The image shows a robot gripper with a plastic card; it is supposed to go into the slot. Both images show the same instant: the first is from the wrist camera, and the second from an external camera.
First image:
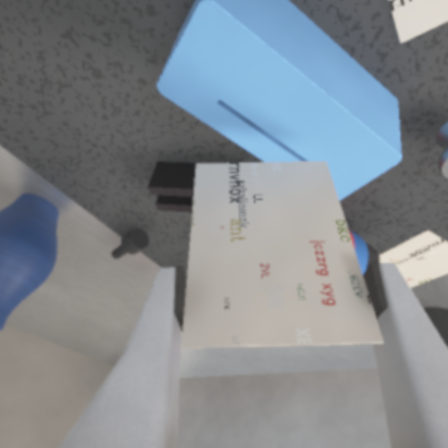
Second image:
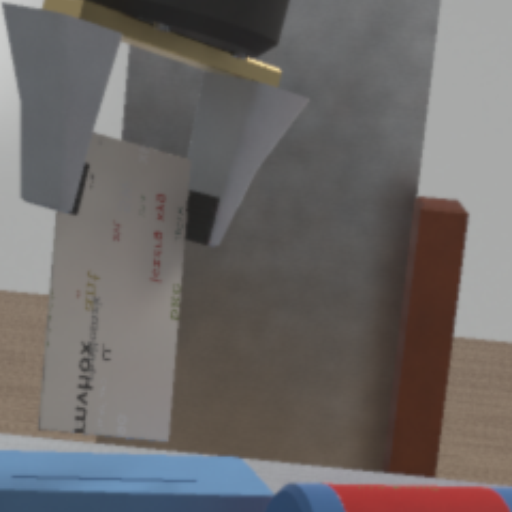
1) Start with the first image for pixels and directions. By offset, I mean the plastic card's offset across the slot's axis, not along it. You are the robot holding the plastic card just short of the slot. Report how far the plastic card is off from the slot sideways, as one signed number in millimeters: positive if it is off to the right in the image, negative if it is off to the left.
-3 mm
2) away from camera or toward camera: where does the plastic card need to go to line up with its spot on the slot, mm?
toward camera, 1 mm
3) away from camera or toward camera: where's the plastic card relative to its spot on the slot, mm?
away from camera, 1 mm
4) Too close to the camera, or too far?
Too far.
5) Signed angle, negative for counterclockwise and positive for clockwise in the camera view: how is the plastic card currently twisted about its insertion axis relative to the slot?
-35°
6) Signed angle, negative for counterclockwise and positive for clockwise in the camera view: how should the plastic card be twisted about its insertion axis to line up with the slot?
35°
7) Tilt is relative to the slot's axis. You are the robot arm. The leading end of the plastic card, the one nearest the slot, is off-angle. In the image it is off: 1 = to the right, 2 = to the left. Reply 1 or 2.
2
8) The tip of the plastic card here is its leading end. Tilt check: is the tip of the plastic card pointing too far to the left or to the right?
left
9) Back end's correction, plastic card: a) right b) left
b
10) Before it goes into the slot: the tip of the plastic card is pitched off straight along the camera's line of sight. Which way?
Away from the lens
